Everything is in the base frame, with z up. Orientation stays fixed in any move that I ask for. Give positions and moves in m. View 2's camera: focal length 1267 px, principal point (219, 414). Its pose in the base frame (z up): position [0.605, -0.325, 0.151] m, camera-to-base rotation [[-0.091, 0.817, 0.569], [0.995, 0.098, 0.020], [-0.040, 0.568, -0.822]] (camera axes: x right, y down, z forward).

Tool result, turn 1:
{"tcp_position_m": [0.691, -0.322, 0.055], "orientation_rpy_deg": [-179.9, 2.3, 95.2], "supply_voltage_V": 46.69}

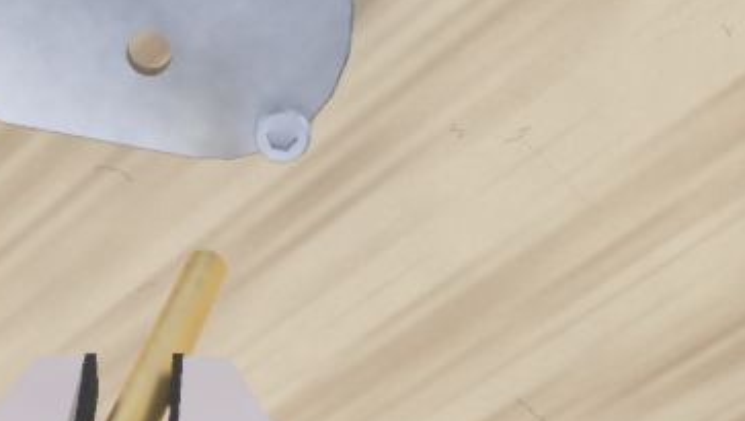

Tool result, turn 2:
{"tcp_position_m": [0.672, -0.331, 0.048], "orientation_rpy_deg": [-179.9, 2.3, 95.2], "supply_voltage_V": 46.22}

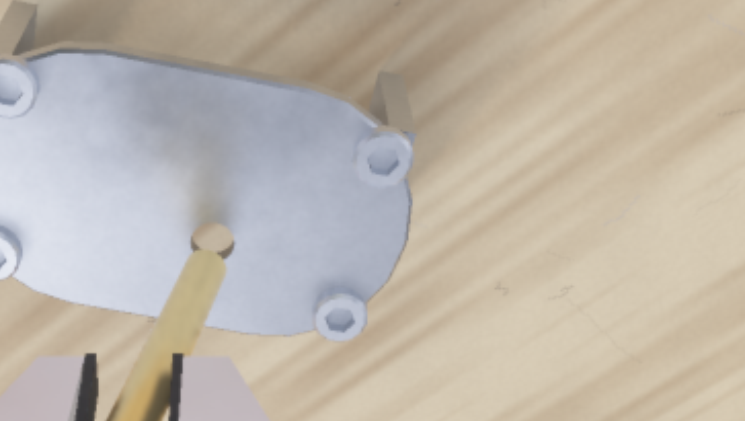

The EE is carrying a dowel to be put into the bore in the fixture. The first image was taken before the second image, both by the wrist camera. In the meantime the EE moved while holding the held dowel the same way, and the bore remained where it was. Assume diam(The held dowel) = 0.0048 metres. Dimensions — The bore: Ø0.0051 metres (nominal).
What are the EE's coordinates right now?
[0.672, -0.331, 0.048]
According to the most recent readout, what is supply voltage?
46.22 V
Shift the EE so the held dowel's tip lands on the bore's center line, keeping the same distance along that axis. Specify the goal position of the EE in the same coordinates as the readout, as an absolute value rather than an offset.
[0.670, -0.331, 0.048]
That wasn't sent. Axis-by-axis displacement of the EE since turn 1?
[-0.019, -0.009, -0.007]
